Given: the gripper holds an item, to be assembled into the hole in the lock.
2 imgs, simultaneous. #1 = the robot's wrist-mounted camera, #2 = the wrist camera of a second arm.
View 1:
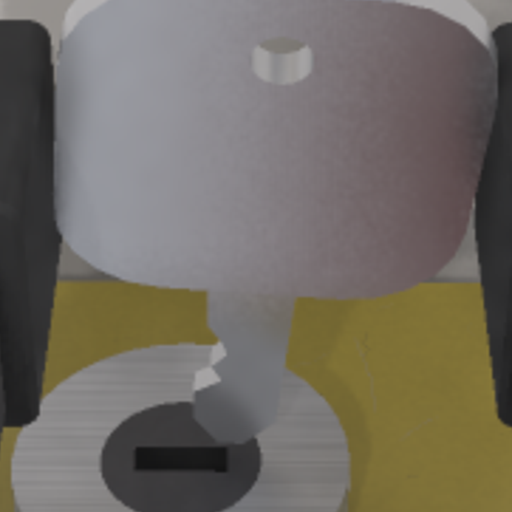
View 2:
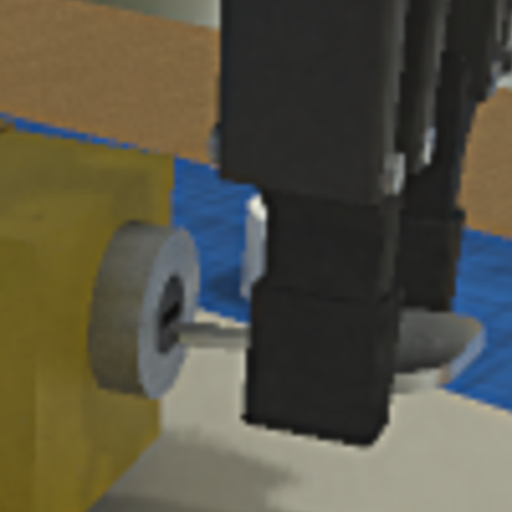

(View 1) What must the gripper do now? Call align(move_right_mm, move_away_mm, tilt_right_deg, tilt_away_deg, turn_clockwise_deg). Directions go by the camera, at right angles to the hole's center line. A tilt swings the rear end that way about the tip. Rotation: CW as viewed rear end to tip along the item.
align(-3.8, -1.0, -5, 8, 0)
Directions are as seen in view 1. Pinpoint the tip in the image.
x=230, y=433
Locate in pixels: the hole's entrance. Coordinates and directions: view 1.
x=180, y=459
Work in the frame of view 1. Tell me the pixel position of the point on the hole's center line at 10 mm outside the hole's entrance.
x=177, y=365
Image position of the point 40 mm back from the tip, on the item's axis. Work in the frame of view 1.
x=281, y=53
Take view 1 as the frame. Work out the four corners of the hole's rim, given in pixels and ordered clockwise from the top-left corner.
x=135, y=447, x=227, y=447, x=227, y=472, x=133, y=471
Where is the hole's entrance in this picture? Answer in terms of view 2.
x=169, y=315
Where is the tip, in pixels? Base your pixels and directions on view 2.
x=171, y=332
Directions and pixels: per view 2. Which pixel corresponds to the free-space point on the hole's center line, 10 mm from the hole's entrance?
x=231, y=326
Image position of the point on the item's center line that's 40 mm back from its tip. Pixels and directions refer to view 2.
x=425, y=351
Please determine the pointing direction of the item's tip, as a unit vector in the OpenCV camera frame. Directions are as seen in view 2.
[-0.92, -0.13, 0.38]
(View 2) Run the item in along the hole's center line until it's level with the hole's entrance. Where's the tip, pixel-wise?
x=160, y=329
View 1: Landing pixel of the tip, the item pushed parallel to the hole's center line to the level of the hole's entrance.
x=230, y=449
